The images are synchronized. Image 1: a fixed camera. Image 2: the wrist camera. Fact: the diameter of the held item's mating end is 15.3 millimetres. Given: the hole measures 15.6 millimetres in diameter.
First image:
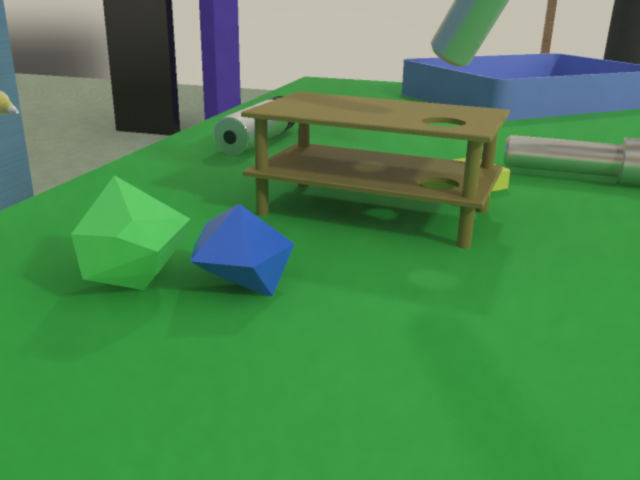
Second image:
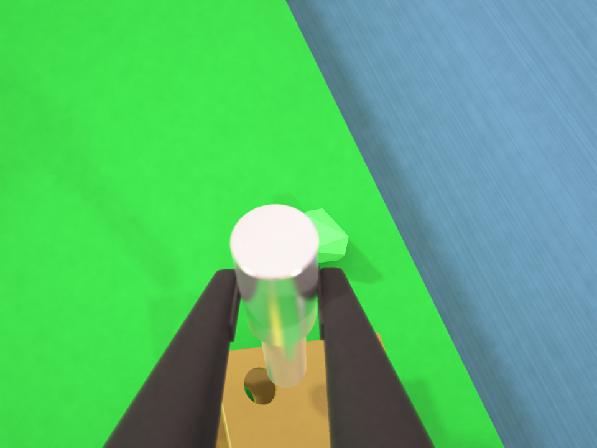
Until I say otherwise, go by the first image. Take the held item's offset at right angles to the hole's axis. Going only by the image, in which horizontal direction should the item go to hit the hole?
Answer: Rightward

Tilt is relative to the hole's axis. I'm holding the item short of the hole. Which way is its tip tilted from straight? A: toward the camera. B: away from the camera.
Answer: B

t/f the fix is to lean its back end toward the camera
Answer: false

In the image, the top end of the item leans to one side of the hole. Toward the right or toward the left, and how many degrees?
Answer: Toward the right, 26°

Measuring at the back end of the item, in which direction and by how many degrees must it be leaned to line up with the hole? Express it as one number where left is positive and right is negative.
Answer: +26°
